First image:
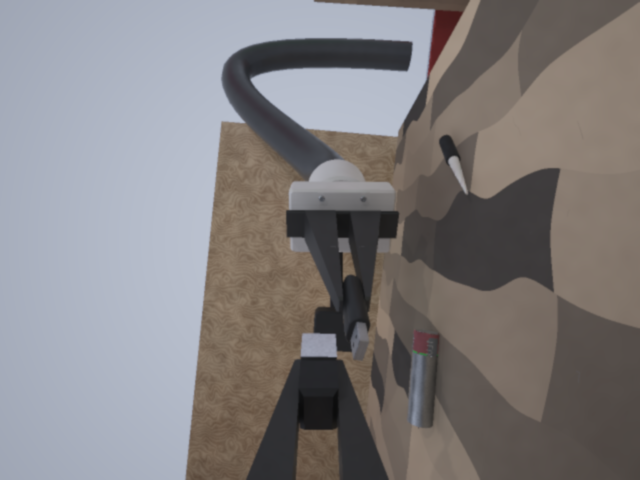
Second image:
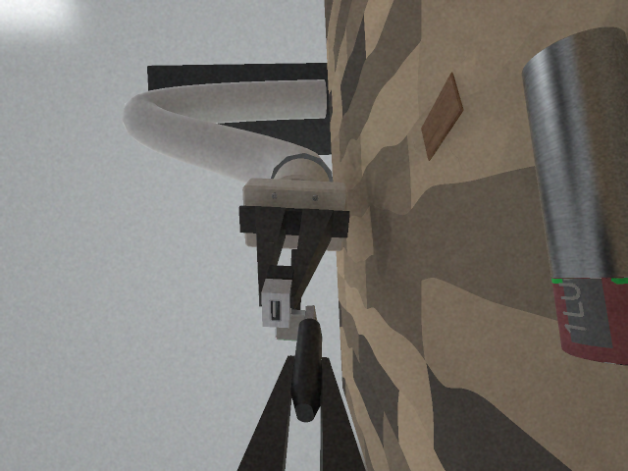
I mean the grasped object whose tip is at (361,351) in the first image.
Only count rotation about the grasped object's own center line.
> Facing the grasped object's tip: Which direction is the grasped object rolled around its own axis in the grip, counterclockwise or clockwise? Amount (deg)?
11 degrees clockwise
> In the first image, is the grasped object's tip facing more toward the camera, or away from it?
toward
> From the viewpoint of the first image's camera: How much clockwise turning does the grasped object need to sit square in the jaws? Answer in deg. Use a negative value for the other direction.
-11
